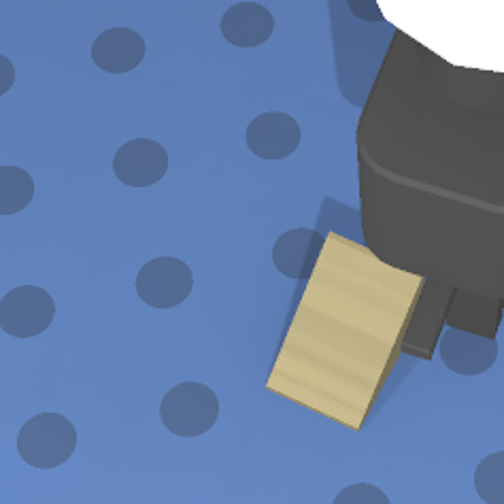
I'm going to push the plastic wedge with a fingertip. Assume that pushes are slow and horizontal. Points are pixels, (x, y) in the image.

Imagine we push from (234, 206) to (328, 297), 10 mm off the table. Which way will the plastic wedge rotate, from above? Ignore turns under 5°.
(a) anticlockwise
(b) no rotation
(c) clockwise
b
